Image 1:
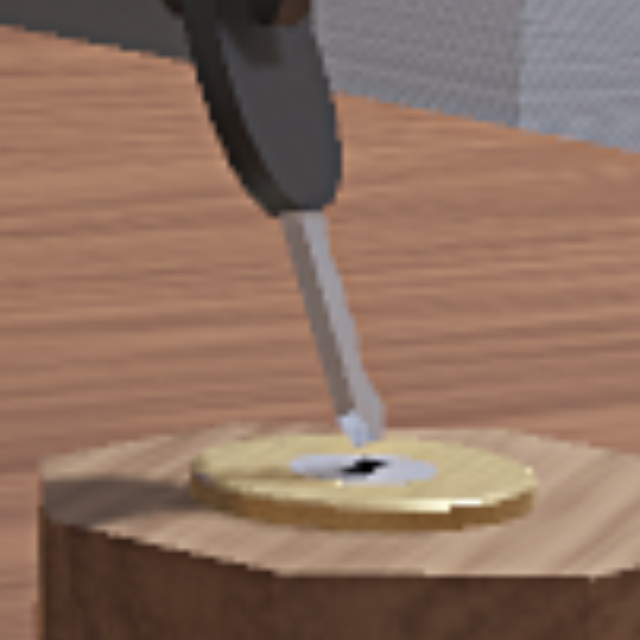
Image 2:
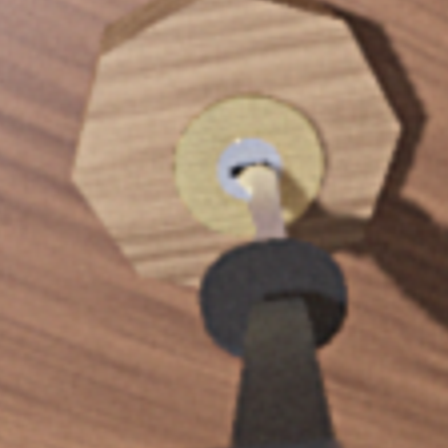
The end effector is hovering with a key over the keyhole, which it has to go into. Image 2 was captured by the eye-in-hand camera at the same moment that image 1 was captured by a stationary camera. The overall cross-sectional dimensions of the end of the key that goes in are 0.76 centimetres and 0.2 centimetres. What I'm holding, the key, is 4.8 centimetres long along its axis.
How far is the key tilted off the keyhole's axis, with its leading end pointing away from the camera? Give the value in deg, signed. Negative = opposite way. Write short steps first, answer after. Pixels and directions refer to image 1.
If it were straight, the key would be seen about 79° from end-on
It's seen about 90° from end-on
Its tail end leans 90 - 79 = 11° further from the camera, so its leading end points nearer to the camera
=> -11
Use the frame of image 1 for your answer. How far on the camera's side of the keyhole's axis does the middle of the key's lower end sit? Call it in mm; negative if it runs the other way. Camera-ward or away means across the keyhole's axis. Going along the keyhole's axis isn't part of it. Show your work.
Image 1: leading end at (369,443), keyhole at (363,468)
Image 2: leading end at (256,169), keyhole at (249,169)
Let g be the gap along the axis, d the offset away from image 1's camera, and s the offset to the right in image 1
s ≈ 0.5 mm
In image 1 it looks 2.2 mm out along the axis: 0.98 g + 0.2 d = 2.2
In image 2 it looks 1.3 mm across the axis (right is positive): -1.0 d - 0.08 s = 1.3
Solving: g = 2.5 mm, d = -1.3 mm
=> 1.3
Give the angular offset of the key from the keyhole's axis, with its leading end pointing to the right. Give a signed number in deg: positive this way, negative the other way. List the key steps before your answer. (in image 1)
Leading end at (369,443)
30 mm back along its center line: (277,123)
If it were straight, that would be at (383,112)
The difference has a component of 106.3 px to the left
At about 11.08 px/mm, that's 106.3 / 11.08 = 9.6 mm
Its tail end leans asin(9.6 / 30) = 19° that way, so its leading end points to the right
=> 19
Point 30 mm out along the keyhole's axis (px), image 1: (377,138)
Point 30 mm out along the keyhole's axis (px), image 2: (271,227)
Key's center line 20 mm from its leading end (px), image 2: (265,239)
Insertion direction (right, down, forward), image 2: [-0.12, -0.37, 0.92]
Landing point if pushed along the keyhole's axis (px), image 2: (254,164)
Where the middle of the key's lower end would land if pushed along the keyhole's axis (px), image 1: (368,471)
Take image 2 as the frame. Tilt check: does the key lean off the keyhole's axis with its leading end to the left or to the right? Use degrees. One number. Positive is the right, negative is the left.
9
